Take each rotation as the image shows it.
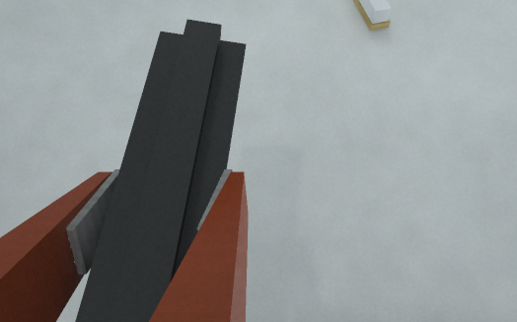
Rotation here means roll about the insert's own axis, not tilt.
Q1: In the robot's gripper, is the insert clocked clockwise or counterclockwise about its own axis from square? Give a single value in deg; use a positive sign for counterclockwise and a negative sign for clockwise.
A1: -16

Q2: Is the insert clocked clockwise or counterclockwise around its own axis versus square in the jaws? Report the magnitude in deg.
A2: 16 degrees clockwise
